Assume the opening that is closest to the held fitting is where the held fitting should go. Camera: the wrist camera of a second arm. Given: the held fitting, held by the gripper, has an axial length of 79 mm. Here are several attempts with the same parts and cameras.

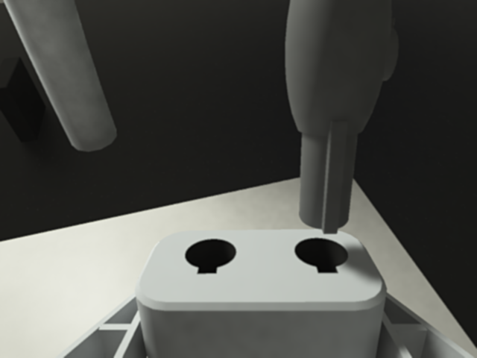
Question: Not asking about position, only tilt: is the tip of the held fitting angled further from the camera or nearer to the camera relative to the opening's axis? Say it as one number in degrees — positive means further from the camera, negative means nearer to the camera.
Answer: 0
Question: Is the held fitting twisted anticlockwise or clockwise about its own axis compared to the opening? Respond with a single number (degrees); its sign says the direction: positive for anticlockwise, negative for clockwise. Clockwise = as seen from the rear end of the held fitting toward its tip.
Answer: 0
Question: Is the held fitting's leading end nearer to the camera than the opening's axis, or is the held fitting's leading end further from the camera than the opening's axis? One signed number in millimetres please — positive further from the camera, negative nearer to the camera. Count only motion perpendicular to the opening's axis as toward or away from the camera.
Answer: 0.0
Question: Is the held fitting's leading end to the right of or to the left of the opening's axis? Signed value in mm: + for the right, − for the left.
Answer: 0.0
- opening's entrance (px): x=320, y=251

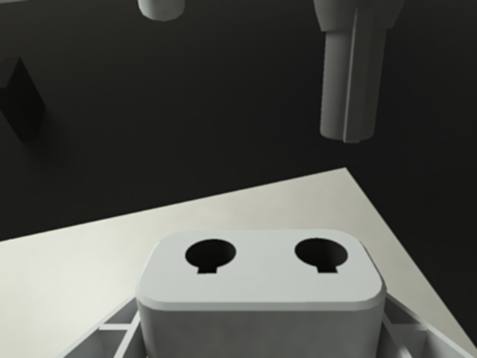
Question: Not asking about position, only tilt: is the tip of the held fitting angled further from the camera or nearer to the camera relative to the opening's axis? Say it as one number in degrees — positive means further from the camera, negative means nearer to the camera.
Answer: 0
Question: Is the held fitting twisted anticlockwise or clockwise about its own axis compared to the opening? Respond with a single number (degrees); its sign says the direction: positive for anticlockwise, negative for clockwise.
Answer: -6
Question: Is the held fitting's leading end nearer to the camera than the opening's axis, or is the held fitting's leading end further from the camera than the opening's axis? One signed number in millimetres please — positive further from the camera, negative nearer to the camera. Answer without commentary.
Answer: 4.3
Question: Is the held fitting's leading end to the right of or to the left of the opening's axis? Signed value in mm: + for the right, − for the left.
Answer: 3.2
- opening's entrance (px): x=320, y=251
